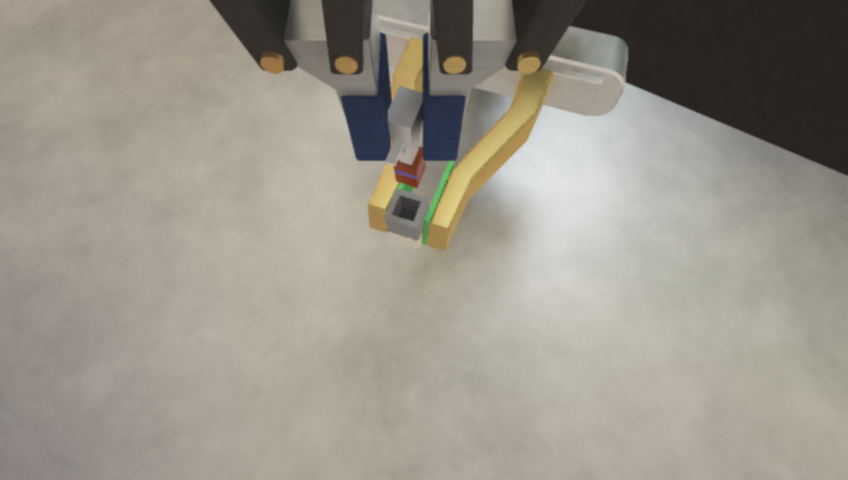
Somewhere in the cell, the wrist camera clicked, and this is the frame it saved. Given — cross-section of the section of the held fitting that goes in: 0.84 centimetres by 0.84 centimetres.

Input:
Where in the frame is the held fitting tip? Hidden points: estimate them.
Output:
[410, 175]
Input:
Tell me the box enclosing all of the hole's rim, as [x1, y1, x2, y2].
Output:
[391, 195, 421, 221]
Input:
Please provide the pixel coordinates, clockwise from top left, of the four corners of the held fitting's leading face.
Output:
[404, 162], [424, 169], [417, 188], [396, 181]
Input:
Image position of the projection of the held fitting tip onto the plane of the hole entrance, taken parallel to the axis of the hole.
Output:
[412, 188]
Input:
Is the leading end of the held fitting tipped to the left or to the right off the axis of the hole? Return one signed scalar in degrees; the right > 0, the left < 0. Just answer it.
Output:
0
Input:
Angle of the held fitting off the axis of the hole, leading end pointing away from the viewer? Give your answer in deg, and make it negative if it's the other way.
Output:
+3
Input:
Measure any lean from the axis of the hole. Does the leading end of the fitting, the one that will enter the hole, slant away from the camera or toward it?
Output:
away
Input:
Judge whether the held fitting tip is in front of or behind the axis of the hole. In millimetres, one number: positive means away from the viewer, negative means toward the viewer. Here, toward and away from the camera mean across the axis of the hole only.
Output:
+7.8
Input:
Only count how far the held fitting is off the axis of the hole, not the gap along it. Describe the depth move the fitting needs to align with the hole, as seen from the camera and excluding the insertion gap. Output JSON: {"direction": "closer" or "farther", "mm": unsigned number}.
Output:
{"direction": "closer", "mm": 7.8}
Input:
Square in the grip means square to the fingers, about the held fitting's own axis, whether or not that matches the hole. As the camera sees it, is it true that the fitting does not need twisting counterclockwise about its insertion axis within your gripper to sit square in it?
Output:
No
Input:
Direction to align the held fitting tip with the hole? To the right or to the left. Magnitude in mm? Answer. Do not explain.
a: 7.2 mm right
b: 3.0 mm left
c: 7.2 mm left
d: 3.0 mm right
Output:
b
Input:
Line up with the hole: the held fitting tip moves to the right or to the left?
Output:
Left
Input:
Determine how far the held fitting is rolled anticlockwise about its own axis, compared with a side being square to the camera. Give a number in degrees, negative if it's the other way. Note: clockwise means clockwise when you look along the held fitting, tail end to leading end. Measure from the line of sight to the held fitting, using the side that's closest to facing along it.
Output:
-25
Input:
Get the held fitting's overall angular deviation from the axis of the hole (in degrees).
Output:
4°
